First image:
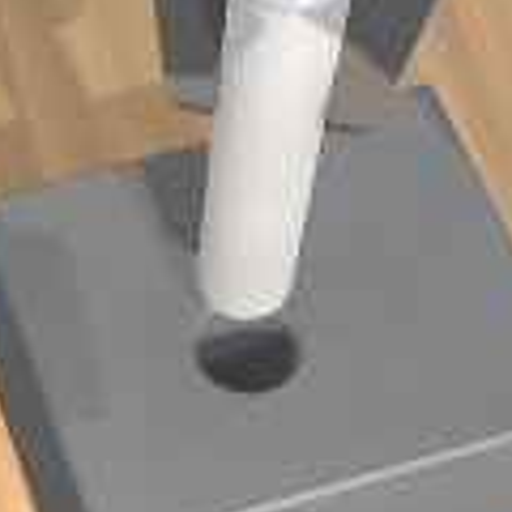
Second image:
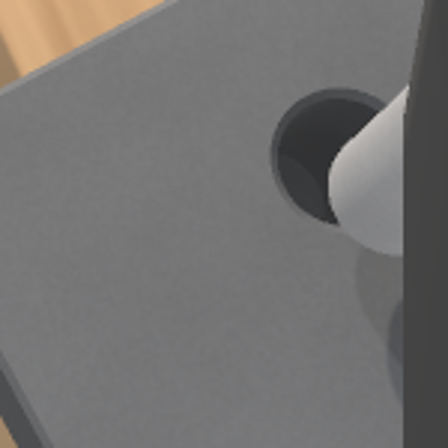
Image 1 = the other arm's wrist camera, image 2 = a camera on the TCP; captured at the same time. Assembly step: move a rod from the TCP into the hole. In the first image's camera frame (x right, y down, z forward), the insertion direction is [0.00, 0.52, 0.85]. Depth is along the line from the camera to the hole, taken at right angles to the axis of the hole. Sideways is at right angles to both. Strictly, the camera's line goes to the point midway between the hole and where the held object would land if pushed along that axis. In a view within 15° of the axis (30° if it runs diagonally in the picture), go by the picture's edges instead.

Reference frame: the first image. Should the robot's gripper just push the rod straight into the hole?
No. Swing the rod's rear end 5° to the far side, pivoting on its tip. Move the rod 2 mm right and 5 mm to the near side. Then guide it straight in.
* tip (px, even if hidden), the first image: (243, 281)
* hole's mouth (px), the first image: (246, 344)
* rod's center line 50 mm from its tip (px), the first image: (274, 89)
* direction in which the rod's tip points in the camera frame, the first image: [0.03, 0.45, 0.89]
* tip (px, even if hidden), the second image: (388, 195)
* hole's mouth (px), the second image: (344, 160)
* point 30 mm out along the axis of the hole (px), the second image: (432, 105)
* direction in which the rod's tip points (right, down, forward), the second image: [0.00, 0.33, 0.95]
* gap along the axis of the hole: 8 mm
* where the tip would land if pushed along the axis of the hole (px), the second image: (365, 206)
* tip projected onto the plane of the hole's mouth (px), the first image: (237, 312)
